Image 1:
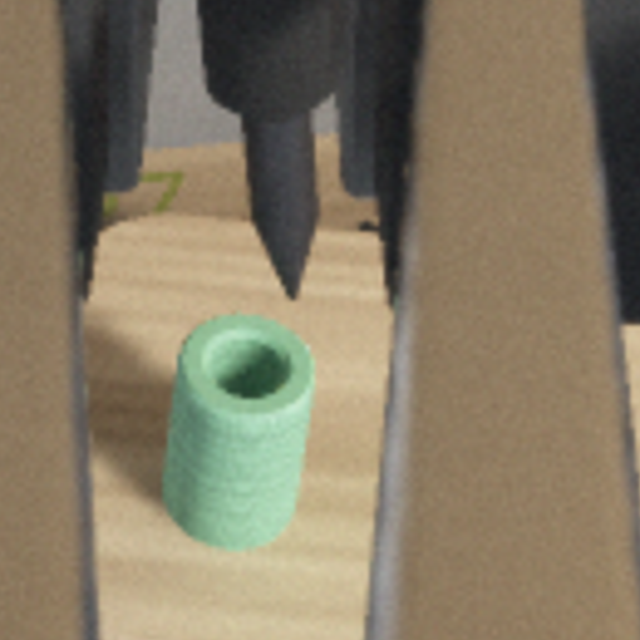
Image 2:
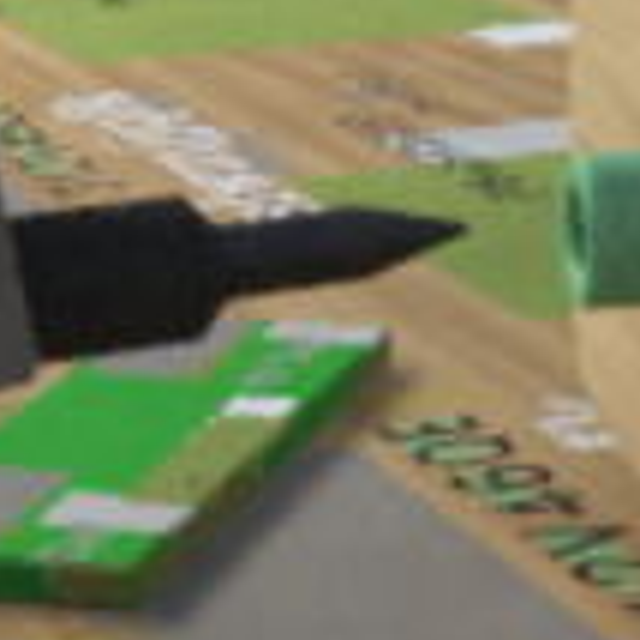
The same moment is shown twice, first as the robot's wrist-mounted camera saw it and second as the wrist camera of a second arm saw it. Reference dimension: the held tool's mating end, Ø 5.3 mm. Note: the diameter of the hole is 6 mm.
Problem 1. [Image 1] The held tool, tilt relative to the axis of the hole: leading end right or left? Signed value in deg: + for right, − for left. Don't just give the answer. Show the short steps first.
Leading end at (292, 297)
20 mm back along its center line: (273, 81)
If it were straight, that would be at (324, 87)
The difference has a component of 51.3 px left
At about 13.64 px/mm, that's 51.3 / 13.64 = 3.8 mm
Its rear end leans asin(3.8 / 20) = 11° that way, so its leading end points right
Final answer: +11

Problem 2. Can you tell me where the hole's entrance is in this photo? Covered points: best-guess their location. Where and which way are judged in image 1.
(247, 362)

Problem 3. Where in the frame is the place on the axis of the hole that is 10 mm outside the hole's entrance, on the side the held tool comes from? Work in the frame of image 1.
(261, 264)

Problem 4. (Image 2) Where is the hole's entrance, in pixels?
(574, 233)

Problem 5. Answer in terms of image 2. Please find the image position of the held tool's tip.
(466, 227)

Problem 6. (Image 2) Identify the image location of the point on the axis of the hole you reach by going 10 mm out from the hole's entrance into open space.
(435, 241)

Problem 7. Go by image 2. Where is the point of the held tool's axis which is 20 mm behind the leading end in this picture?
(194, 266)

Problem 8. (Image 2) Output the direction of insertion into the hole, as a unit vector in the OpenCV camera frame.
[0.97, -0.08, 0.21]

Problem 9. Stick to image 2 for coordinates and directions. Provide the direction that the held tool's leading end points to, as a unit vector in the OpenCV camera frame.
[0.91, -0.17, 0.37]

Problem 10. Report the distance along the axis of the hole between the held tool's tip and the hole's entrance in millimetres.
7.3 mm

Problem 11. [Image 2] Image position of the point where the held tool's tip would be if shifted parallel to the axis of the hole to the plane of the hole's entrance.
(566, 221)

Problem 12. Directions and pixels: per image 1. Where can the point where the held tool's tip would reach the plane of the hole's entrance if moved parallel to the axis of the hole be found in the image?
(281, 367)

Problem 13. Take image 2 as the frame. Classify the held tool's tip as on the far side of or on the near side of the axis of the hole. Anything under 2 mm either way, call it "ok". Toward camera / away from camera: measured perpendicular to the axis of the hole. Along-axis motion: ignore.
far side

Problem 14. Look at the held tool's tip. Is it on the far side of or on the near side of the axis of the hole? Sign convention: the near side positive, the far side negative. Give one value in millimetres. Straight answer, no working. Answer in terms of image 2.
-2.6
